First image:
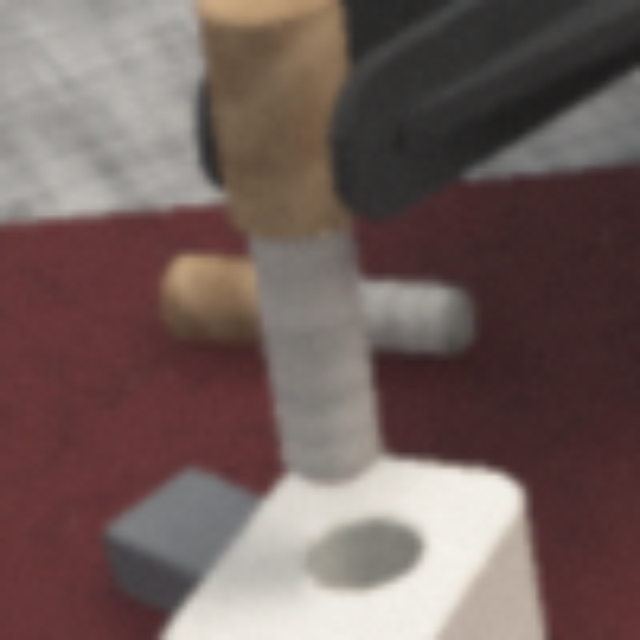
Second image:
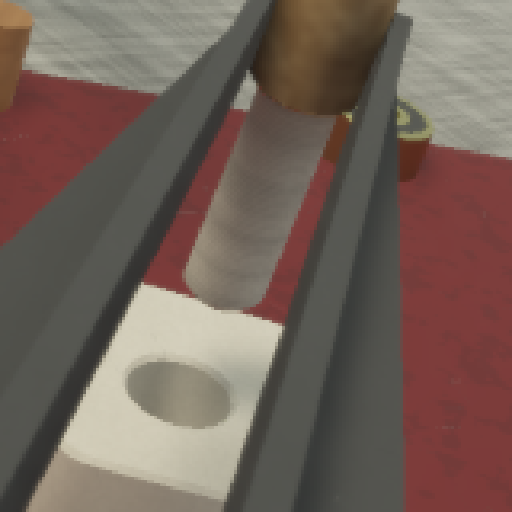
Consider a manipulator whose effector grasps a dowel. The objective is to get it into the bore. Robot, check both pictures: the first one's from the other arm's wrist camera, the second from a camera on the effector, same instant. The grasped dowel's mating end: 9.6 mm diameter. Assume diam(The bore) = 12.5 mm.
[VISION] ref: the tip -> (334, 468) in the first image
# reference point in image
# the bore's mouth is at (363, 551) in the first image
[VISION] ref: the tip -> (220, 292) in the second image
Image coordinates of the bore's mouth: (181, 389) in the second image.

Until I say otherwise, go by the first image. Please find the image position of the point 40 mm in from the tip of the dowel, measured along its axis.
(278, 76)
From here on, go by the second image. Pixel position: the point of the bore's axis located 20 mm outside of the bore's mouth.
(244, 231)
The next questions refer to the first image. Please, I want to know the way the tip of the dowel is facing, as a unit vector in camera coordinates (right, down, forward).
[0.10, 0.77, 0.63]
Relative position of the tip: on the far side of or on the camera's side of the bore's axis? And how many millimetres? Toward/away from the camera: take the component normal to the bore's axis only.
camera's side, 1.3 mm
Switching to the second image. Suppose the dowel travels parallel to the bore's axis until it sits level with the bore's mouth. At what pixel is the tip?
(184, 381)
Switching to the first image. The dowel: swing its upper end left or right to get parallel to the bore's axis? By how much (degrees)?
left, 3.6 deg
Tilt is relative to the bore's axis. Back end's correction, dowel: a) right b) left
b
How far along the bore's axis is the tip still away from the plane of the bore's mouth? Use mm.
11.5 mm
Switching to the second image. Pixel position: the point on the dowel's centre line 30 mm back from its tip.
(312, 65)
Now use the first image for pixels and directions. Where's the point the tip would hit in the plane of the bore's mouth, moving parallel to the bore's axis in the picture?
(354, 561)
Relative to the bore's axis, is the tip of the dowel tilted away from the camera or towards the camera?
towards
